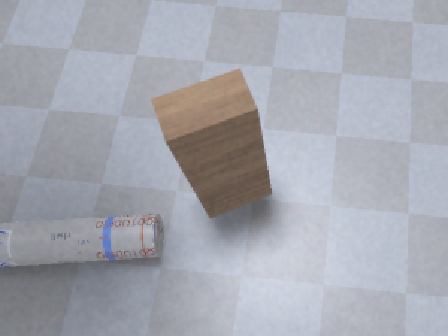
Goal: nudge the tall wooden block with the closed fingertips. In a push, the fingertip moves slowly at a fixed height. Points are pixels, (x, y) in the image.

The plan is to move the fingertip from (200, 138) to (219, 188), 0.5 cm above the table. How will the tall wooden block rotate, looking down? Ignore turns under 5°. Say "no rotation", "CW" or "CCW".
CCW
